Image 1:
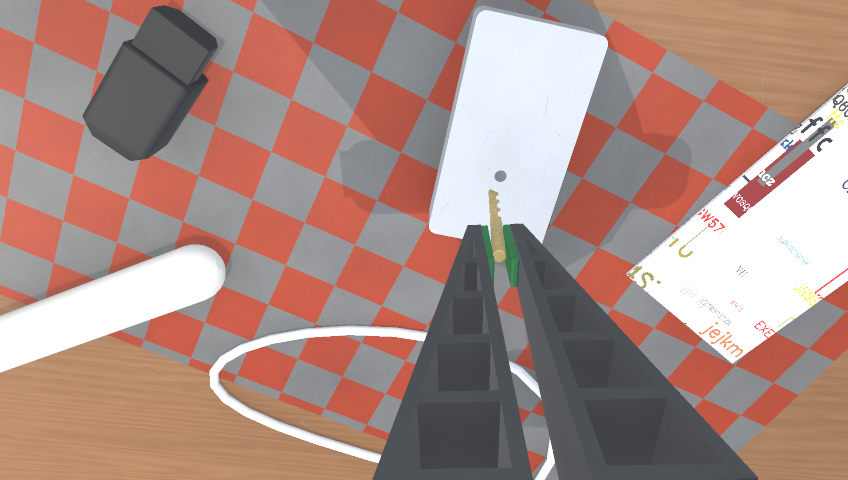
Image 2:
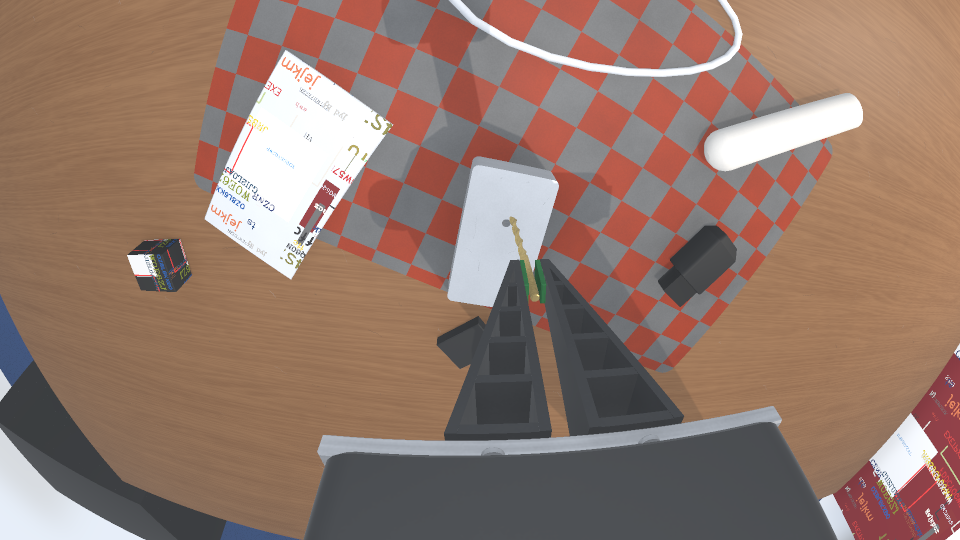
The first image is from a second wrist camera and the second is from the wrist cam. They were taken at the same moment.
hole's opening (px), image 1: (500, 176)
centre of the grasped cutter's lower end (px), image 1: (493, 192)
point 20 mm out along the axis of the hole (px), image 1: (506, 197)
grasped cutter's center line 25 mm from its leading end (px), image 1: (495, 214)
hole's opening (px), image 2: (506, 223)
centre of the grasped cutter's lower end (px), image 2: (512, 218)
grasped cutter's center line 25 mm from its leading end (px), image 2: (520, 246)
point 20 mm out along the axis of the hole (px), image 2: (509, 240)
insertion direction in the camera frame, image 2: [-0.02, -0.52, 0.86]
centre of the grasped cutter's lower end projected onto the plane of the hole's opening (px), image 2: (511, 214)
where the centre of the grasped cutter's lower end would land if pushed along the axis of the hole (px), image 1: (492, 188)
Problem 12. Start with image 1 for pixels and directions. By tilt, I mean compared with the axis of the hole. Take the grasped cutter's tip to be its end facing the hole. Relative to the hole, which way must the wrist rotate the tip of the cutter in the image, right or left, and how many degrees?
Left, 2 degrees
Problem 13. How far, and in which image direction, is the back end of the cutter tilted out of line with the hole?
2° to the left
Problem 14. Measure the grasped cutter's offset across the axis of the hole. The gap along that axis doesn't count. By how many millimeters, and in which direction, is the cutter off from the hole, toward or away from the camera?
3.7 mm away from the camera
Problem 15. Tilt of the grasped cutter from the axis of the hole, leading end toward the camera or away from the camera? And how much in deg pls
away, 7°
